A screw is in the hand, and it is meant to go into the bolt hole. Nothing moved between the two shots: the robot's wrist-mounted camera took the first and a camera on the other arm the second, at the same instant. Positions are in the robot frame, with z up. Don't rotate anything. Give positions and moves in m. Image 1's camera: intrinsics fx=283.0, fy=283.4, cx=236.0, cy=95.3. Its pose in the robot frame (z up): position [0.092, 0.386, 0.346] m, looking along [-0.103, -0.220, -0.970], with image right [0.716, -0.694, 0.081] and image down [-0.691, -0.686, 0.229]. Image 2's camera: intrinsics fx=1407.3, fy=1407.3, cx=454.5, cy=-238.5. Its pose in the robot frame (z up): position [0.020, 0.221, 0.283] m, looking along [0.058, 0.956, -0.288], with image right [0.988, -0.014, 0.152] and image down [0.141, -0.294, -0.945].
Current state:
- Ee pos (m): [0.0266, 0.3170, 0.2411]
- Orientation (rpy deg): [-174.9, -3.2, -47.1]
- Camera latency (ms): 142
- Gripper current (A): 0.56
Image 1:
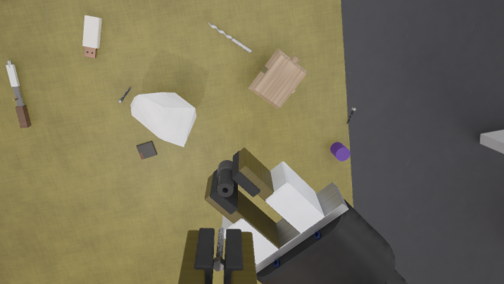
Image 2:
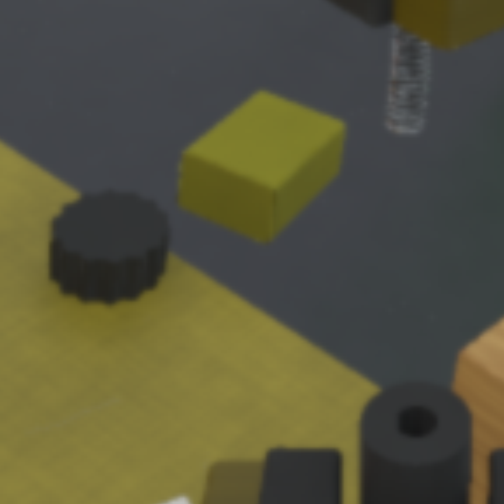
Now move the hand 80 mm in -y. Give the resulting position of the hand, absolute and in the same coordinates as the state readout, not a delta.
[0.0266, 0.2370, 0.2411]

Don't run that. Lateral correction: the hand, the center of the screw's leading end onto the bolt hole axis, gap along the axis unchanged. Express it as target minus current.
[0.0012, 0.0012, 0.0001]

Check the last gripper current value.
0.56 A
